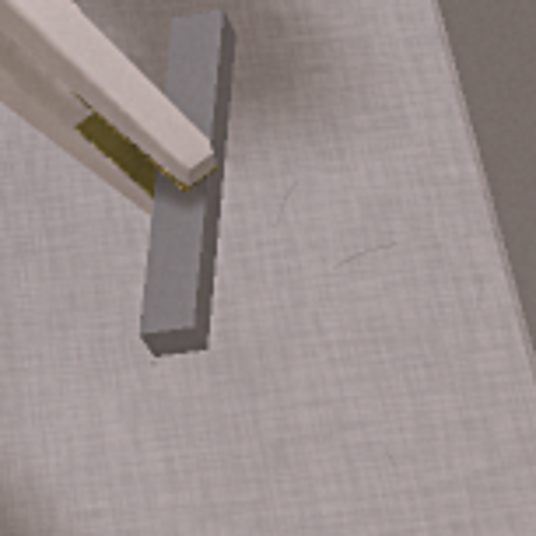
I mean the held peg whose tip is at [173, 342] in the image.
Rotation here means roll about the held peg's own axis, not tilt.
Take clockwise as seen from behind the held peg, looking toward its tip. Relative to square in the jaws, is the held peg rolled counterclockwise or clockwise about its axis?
clockwise

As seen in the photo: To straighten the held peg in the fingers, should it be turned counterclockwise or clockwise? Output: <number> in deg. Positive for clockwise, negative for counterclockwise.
18
